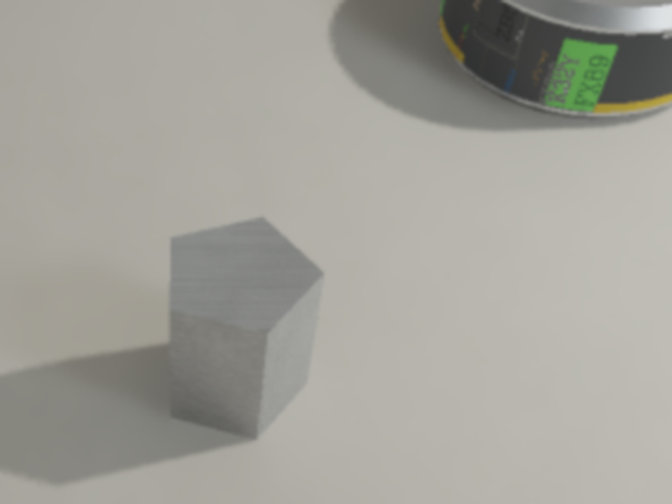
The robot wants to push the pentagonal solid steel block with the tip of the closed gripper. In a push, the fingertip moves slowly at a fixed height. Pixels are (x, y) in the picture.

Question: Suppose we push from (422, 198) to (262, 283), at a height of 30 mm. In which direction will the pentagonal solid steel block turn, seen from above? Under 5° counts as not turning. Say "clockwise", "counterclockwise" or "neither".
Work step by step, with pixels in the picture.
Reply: In the picture, it goes mostly left.
The center of mass is at (235, 331). Projected to the push's height, it's at (237, 298).
The push's line passes through the center of mass.
Pushing left, through the center of mass, slides it with almost no turn.
Answer: neither
